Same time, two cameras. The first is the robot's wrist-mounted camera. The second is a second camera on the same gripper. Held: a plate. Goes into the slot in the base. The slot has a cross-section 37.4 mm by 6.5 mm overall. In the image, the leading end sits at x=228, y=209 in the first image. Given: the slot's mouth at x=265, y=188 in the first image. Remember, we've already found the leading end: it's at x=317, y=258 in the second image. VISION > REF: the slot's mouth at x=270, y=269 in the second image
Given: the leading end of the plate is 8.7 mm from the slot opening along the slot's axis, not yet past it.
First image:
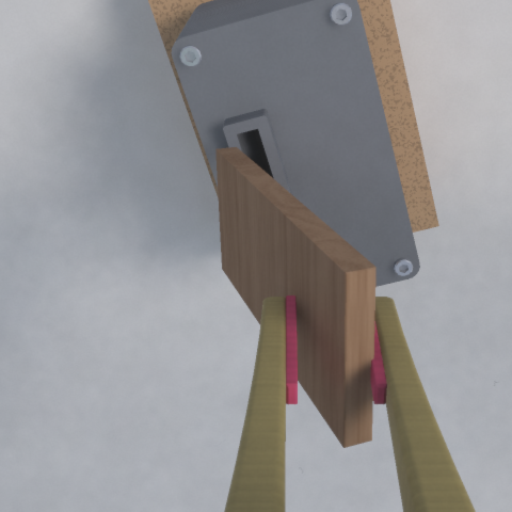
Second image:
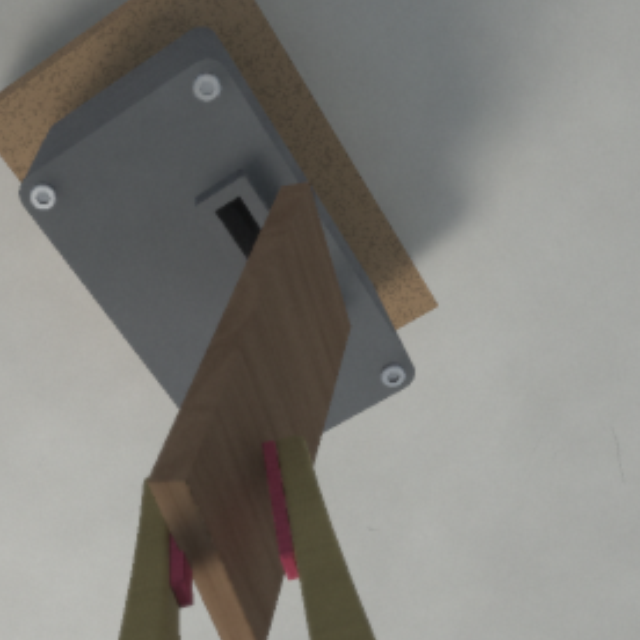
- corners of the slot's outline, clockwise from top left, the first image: x=236, y=134, x=258, y=128, x=292, y=238, x=272, y=243
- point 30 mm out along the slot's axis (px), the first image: x=262, y=235
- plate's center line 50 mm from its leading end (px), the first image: x=288, y=278
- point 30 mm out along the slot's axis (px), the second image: x=284, y=324
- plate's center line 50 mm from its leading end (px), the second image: x=265, y=407
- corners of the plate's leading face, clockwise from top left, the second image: x=281, y=185, x=309, y=180, x=351, y=325, x=325, y=328
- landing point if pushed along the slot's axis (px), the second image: x=312, y=244
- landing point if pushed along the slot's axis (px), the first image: x=230, y=196

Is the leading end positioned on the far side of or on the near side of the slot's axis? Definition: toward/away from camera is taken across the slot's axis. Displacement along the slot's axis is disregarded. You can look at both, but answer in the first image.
far side

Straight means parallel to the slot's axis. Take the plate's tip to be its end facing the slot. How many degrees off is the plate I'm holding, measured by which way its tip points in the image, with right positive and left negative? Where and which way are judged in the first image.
-19°

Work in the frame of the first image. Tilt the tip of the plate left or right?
Right

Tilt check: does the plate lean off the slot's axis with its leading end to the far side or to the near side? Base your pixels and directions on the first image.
far side

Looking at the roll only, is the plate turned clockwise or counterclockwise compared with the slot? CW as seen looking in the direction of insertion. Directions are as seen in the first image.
clockwise

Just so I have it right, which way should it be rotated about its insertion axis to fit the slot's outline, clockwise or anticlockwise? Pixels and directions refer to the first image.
Anticlockwise
